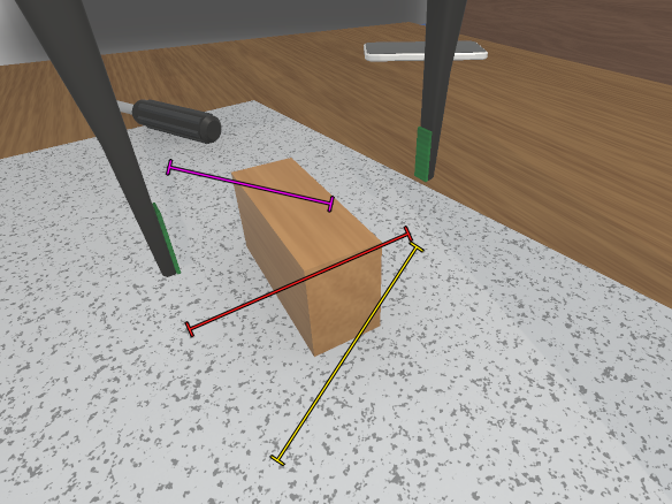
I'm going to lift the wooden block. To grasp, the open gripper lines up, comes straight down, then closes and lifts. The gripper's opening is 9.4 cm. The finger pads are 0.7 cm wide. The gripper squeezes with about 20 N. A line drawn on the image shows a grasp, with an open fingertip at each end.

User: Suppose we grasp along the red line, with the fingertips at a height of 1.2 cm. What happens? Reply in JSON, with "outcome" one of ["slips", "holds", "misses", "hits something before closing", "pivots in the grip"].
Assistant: {"outcome": "holds"}
